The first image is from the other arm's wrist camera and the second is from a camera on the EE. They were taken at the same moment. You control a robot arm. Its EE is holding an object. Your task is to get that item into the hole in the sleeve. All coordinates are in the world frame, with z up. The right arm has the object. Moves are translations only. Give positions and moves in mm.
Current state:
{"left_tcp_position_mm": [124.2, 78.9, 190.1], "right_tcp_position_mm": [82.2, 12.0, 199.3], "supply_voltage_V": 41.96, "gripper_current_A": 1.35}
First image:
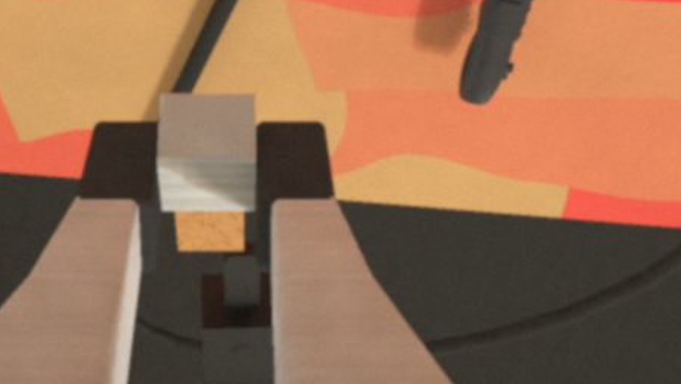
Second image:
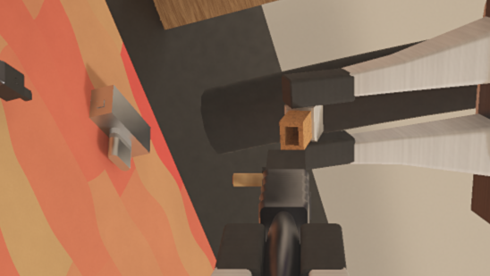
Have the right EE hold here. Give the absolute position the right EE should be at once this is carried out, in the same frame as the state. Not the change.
[82.2, 12.0, 199.3]
